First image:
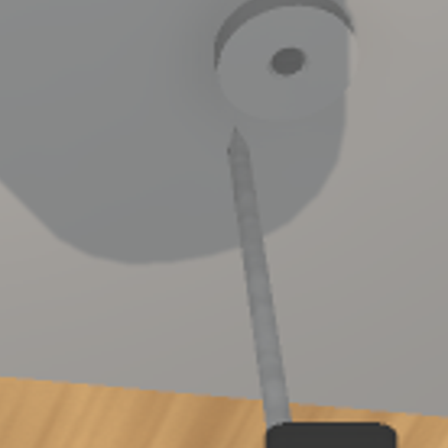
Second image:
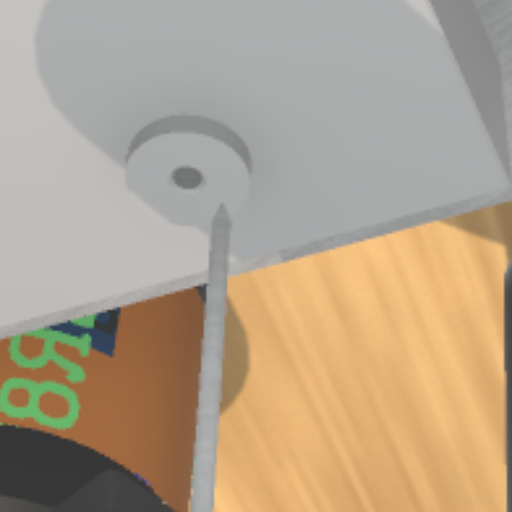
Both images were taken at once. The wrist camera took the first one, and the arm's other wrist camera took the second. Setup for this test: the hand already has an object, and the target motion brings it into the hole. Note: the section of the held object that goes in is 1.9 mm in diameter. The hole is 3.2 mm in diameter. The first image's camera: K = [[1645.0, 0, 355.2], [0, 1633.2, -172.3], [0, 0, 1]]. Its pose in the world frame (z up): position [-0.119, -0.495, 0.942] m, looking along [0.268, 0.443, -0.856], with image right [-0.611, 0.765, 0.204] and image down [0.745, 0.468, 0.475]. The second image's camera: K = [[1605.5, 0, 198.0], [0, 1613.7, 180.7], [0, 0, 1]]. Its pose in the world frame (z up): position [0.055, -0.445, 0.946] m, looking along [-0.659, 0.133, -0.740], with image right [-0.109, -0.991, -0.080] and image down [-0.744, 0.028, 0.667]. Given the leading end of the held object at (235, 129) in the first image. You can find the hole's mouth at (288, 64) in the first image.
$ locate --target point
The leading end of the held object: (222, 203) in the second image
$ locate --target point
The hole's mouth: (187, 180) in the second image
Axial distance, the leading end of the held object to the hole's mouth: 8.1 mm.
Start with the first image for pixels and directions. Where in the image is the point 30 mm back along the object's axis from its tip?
(274, 393)

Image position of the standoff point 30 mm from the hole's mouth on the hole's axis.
(354, 293)

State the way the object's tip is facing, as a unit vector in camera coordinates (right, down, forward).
[-0.16, -0.49, 0.86]

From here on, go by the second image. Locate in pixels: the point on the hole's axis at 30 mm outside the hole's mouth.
(159, 399)

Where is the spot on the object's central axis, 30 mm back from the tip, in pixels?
(207, 431)

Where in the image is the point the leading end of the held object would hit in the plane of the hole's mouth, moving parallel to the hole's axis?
(228, 150)

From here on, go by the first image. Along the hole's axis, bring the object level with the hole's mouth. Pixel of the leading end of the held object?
(222, 74)

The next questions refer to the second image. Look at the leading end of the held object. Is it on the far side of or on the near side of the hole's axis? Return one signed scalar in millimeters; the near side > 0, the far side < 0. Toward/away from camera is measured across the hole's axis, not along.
4.9

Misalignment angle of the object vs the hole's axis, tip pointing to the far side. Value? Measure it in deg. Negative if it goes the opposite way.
2

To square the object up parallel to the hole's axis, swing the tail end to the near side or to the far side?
far side

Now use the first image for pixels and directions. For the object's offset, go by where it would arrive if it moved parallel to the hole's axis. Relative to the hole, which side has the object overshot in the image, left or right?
Left

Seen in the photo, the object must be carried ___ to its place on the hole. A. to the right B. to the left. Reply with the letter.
A

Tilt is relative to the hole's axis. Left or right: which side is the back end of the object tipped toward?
Left

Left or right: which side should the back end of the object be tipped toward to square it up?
Right
